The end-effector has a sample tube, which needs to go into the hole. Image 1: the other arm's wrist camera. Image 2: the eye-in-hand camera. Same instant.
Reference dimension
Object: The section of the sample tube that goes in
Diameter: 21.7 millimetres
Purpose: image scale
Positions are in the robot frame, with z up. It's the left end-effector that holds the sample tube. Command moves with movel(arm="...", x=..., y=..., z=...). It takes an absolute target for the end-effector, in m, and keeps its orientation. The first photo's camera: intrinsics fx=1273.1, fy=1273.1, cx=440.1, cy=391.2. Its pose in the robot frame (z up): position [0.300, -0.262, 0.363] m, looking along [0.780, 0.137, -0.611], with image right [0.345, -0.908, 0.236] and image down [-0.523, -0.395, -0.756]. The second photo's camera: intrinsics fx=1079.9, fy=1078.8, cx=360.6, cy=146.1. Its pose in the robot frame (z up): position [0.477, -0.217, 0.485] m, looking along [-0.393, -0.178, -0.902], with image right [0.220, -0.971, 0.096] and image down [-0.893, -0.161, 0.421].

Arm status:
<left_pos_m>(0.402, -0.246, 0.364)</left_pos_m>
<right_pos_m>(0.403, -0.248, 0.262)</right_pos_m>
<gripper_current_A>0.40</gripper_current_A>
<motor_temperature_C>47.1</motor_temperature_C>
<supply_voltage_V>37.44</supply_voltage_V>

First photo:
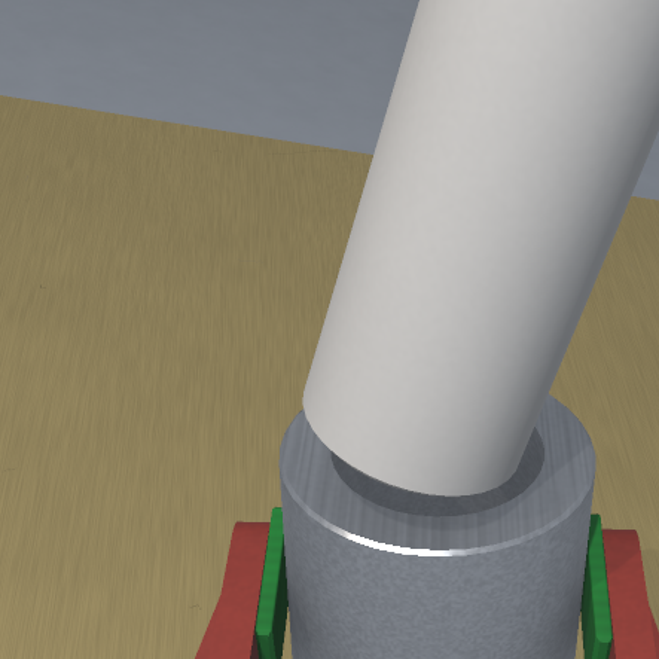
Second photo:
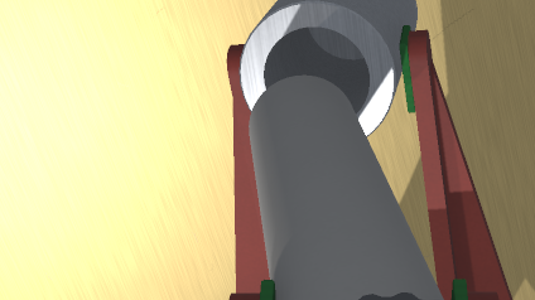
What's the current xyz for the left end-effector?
(0.402, -0.246, 0.364)

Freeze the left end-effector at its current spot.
movel(arm="left", x=0.402, y=-0.246, z=0.364)
